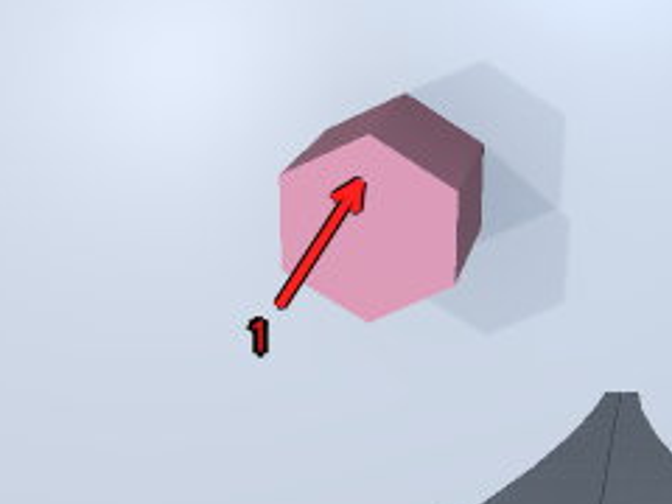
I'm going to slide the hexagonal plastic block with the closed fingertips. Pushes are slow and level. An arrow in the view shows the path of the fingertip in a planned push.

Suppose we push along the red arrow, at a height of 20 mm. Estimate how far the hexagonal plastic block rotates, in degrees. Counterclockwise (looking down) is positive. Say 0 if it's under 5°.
-51
